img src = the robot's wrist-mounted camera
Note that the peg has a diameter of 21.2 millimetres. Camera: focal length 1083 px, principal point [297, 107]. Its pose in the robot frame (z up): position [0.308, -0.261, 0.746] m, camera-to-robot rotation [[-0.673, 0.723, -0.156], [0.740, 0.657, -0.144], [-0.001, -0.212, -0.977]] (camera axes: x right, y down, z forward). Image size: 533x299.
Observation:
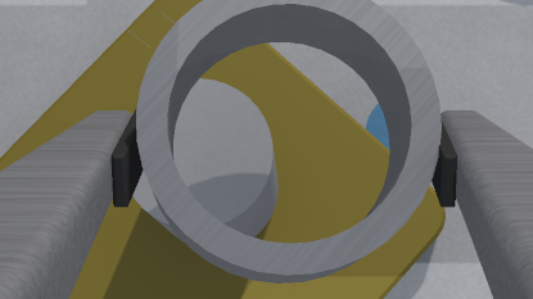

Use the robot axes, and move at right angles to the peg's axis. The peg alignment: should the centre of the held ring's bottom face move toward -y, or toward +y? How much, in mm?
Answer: -y, 10 mm
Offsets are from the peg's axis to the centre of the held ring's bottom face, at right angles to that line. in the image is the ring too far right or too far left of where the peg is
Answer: too far right
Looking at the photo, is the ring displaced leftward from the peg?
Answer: No
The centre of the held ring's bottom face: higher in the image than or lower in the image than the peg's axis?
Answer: lower
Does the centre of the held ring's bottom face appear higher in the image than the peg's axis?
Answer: no
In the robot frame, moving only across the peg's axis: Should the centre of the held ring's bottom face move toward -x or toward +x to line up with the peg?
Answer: +x
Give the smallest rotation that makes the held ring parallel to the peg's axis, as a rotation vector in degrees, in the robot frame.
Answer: [3, 3, 0]
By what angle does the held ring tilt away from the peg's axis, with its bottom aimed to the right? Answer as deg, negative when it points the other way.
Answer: -4
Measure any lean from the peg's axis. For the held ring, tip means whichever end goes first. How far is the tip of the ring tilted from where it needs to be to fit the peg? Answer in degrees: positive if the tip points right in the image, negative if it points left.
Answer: -4°
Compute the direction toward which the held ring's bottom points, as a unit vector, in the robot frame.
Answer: [0.05, -0.05, -1.00]
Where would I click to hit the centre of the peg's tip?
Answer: [196, 152]
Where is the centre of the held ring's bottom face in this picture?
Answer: [282, 146]
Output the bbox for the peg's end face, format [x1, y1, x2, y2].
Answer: [120, 78, 272, 228]
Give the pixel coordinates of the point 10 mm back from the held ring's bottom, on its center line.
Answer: [286, 131]
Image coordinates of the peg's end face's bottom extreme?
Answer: [195, 228]
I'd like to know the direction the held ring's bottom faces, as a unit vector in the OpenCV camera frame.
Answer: [-0.07, 0.22, 0.97]
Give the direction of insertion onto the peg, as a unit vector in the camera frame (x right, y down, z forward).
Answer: [0.00, 0.21, 0.98]
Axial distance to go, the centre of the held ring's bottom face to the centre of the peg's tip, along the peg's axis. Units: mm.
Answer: Can't tell exactly from nearly end-on: probably 7 to 23 mm. A look from the side would settle it.
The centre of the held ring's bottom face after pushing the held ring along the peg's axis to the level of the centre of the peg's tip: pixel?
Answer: [283, 161]
